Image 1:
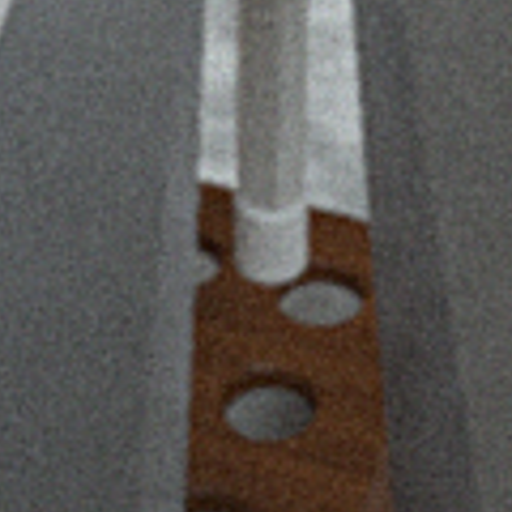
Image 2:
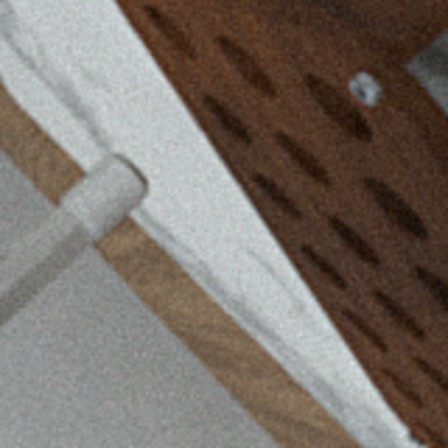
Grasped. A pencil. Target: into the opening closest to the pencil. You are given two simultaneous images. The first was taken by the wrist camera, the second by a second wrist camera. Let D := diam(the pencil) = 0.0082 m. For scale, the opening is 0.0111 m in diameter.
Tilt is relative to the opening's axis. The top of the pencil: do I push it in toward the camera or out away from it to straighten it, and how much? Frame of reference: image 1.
Out away from the camera, 3 degrees
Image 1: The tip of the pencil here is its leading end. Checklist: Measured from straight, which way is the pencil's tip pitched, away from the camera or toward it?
The tip is pitched 3° away from the camera.
